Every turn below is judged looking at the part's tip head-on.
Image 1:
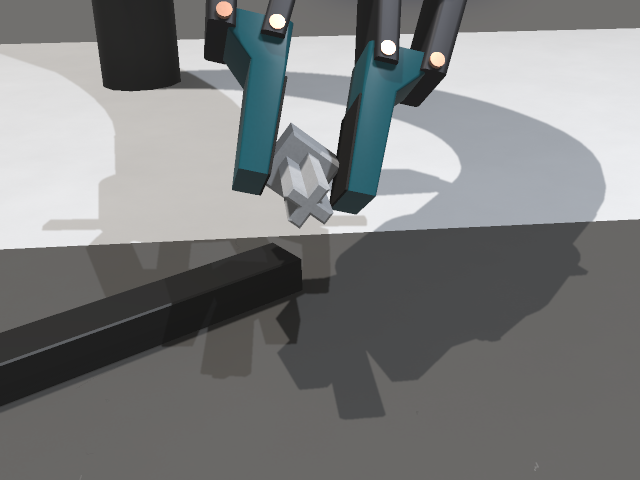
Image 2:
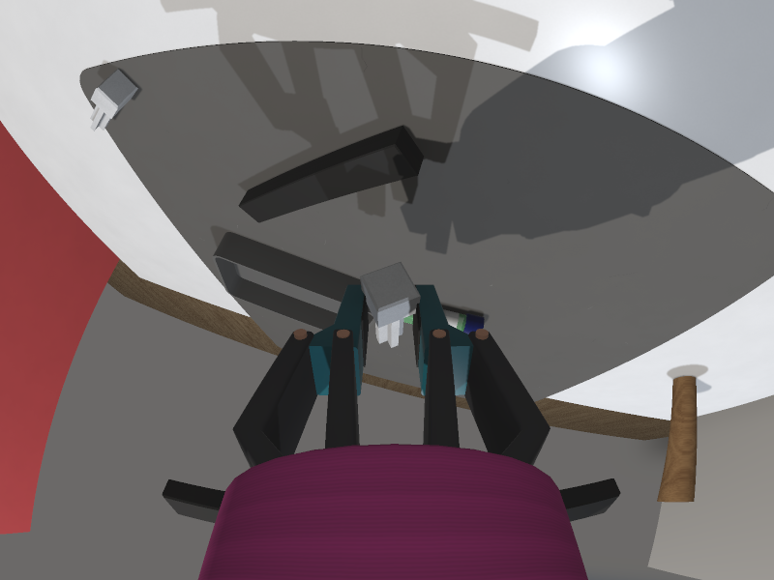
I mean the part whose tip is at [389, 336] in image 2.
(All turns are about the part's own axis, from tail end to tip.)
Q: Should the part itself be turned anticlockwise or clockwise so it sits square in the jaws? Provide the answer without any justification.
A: anticlockwise
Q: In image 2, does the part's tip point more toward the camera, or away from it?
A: away
